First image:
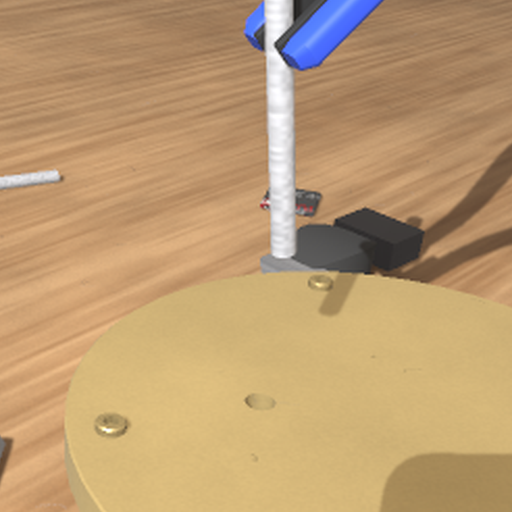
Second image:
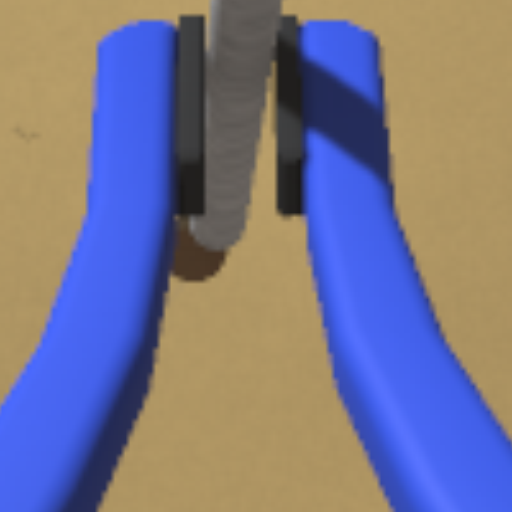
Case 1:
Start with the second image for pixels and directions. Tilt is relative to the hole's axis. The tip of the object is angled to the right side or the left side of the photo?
It is angled to the left side.
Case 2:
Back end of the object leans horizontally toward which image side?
Right
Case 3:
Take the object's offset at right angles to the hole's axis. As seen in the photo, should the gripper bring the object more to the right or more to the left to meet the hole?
It should bring it more to the left.
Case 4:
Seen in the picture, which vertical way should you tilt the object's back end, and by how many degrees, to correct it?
Down, 8.3°
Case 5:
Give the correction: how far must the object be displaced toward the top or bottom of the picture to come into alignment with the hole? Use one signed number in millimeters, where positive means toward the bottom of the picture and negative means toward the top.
-1.9 mm
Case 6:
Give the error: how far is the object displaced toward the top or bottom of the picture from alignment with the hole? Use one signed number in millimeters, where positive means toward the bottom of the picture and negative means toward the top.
+1.9 mm
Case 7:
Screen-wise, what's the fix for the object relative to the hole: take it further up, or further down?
Take it further up on the screen.
